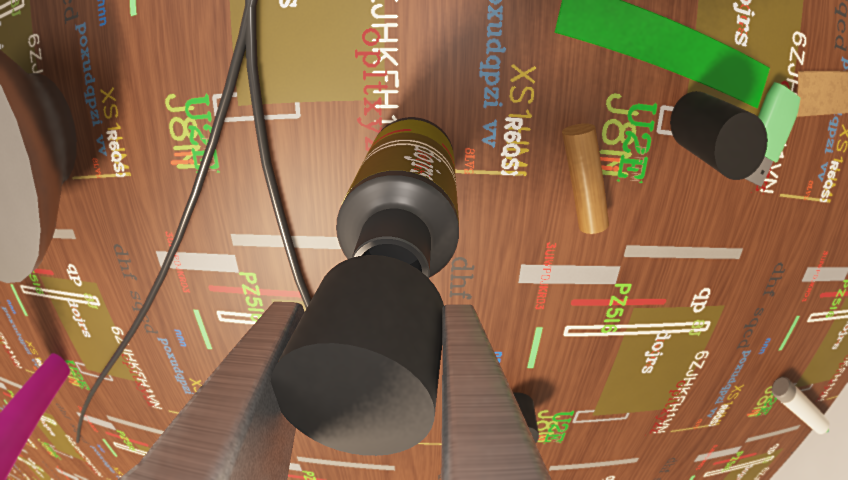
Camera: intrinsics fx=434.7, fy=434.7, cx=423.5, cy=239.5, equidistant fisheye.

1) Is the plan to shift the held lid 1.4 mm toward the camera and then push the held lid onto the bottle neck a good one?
Not yet. That move goes the wrong way. Tilt the held lid's rear end 4 deg right, pivoting on its leading end. Move the held lid 1.4 mm away from the camera. Then push it straight on.
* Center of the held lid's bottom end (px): (379, 311)
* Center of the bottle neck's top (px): (389, 272)
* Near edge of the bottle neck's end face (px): (396, 238)
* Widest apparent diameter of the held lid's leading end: 130 px
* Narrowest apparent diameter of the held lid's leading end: 102 px
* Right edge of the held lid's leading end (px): (443, 326)
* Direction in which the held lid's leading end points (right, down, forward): [0.10, -0.45, 0.89]
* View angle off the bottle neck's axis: 34 deg
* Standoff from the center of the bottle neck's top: 13.9 mm
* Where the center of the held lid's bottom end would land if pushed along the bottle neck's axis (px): (388, 266)
